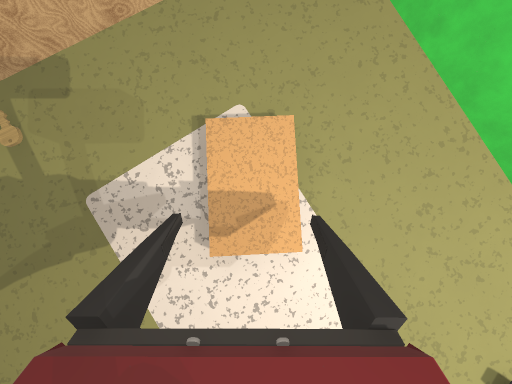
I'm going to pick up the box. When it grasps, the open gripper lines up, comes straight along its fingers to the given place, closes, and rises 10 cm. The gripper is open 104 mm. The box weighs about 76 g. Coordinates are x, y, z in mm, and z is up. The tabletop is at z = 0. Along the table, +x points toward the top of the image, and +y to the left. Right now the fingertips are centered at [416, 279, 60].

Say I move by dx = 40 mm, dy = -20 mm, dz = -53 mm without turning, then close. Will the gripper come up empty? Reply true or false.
true

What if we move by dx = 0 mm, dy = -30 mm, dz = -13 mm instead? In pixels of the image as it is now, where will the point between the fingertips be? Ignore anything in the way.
[281, 217]

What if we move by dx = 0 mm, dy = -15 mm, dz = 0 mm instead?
[265, 218]

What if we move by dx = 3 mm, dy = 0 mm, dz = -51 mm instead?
[248, 212]

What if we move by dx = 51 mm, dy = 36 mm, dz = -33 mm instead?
[212, 164]
